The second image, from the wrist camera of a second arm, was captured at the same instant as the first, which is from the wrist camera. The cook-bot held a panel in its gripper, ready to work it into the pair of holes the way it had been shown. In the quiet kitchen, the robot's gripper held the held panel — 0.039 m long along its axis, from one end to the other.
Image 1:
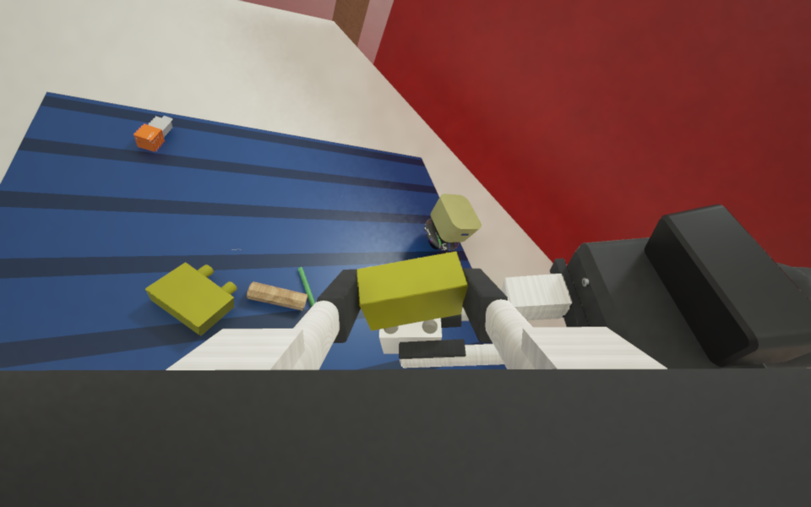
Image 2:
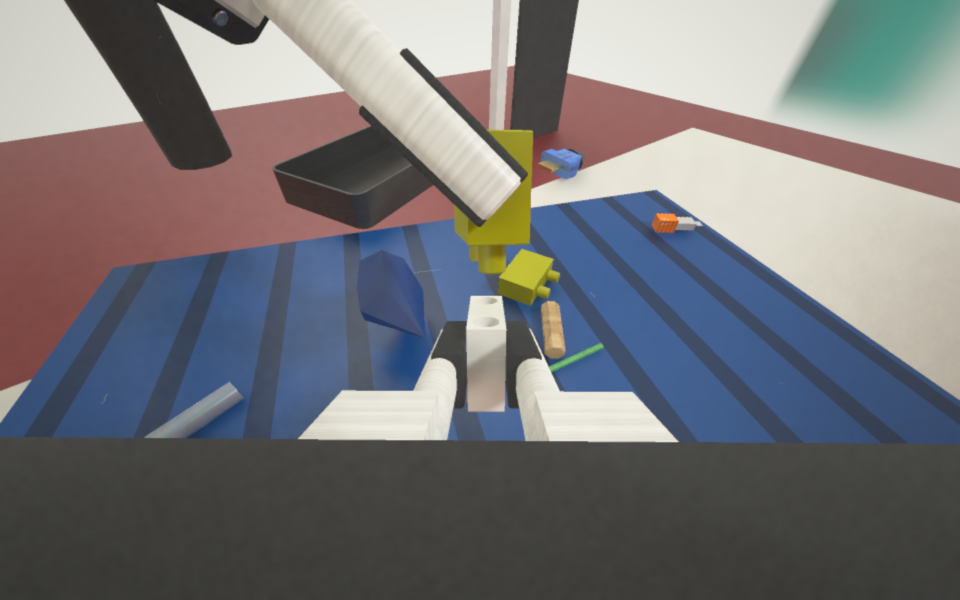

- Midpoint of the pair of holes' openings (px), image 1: (410, 326)
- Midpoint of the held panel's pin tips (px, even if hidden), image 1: (413, 314)
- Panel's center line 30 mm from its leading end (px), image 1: (411, 287)
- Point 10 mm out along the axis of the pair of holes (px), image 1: (410, 319)
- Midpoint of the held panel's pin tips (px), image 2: (485, 265)
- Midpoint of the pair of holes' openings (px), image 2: (486, 310)
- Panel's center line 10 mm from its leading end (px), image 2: (485, 236)
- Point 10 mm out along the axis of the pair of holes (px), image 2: (486, 284)
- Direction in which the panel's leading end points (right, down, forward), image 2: [0.01, 0.96, 0.28]
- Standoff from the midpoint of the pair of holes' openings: 17.4 mm
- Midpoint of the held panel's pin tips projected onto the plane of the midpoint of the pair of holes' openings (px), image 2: (485, 312)
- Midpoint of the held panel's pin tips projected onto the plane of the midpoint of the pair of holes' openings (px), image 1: (413, 326)
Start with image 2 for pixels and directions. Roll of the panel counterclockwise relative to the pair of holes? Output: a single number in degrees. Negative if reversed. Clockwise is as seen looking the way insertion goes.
10
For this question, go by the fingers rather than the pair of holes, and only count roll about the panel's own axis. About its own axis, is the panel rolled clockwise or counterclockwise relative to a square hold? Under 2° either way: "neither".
Counterclockwise
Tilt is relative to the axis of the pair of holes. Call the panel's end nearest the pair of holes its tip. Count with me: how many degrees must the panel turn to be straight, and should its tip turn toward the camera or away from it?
2 degrees, away from the camera.
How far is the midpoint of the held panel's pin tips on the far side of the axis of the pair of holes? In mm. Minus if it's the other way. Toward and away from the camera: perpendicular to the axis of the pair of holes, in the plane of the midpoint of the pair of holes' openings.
-2.0
